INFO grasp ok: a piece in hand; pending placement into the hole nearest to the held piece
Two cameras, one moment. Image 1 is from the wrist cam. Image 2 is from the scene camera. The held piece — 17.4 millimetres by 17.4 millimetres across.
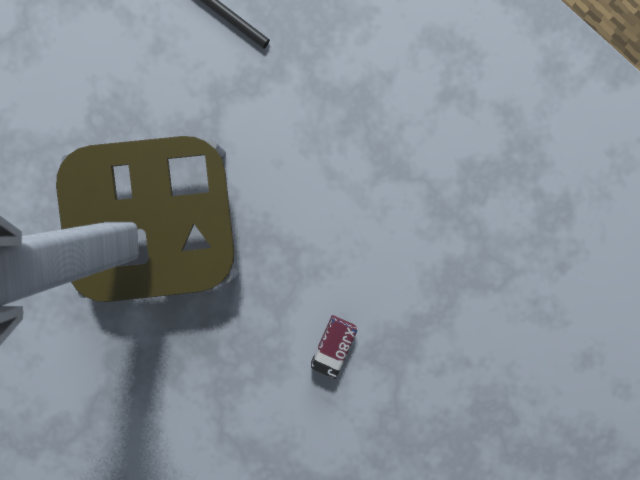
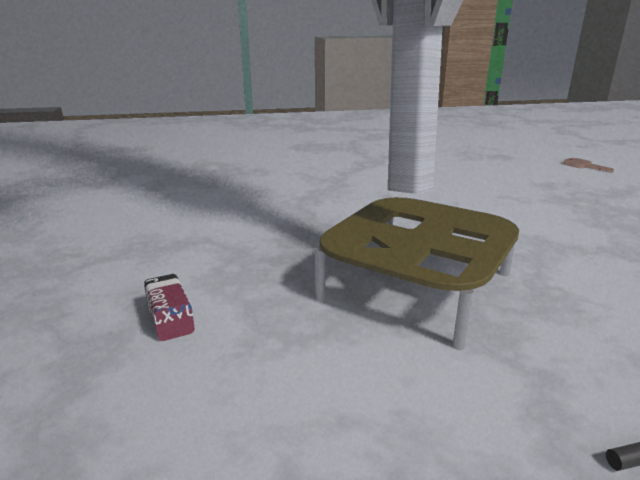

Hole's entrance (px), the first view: (129, 247)
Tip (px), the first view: (120, 241)
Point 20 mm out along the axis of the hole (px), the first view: (111, 249)
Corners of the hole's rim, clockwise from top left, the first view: (109, 232), (145, 228), (149, 263), (113, 267)
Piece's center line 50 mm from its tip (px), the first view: (42, 260)
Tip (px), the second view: (410, 189)
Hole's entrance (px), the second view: (403, 219)
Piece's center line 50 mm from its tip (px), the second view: (415, 79)
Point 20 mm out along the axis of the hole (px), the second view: (406, 181)
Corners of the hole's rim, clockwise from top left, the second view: (380, 221), (395, 211), (426, 217), (412, 229)
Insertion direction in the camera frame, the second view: [0.00, 0.91, 0.42]
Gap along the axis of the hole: 17.5 mm
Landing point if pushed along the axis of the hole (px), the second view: (407, 223)
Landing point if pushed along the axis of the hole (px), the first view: (134, 240)

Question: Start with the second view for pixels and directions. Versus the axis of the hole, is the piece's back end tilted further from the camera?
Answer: Yes

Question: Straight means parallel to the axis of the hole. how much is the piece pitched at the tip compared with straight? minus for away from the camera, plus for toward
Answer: +9°

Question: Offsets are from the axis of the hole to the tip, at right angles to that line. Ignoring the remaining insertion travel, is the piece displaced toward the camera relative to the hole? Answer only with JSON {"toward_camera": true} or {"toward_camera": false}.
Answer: {"toward_camera": true}

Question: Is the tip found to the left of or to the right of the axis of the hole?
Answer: Right

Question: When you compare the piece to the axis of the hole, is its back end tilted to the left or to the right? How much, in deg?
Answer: Left, 2°

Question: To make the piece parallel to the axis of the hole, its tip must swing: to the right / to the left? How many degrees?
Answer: Left, 2°

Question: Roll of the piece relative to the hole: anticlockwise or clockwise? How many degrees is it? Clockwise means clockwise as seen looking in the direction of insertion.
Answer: Clockwise, 6°

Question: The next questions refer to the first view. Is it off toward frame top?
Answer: Yes

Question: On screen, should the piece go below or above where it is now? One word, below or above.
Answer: below
